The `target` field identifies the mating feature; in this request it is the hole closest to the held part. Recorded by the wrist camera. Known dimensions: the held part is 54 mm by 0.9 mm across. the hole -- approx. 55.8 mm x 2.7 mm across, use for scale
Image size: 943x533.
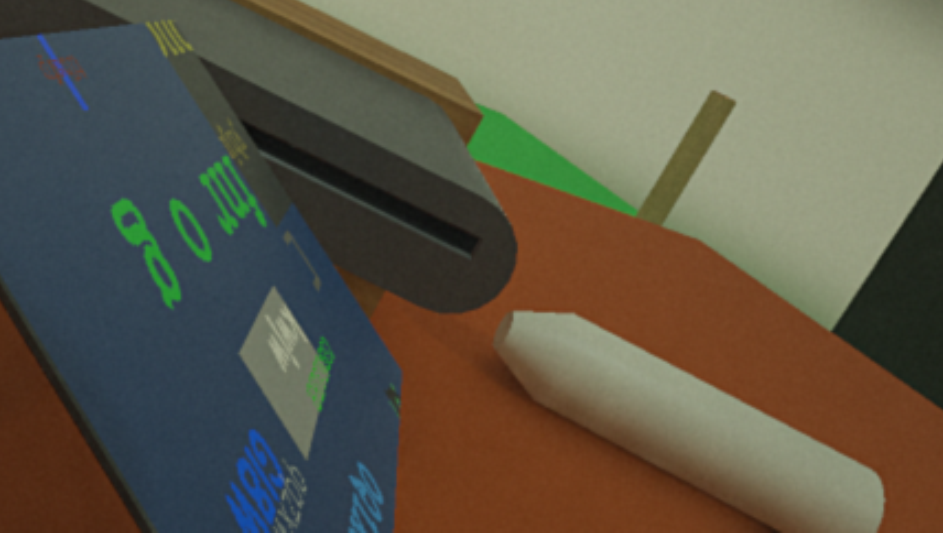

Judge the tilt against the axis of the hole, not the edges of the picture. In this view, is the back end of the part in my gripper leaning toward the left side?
Yes
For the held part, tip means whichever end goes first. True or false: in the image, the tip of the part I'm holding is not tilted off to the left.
True
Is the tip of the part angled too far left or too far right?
Too far right
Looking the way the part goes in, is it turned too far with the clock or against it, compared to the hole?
With it
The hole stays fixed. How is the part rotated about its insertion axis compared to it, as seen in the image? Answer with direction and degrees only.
clockwise 29 degrees
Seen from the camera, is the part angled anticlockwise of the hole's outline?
No
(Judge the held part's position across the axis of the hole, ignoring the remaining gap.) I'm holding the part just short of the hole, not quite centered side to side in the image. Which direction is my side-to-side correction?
Rightward.
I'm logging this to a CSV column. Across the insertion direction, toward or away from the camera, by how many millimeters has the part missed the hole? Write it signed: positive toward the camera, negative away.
1
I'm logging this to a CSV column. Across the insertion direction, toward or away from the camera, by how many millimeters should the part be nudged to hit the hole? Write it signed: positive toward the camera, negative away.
-1
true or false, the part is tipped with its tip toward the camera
false
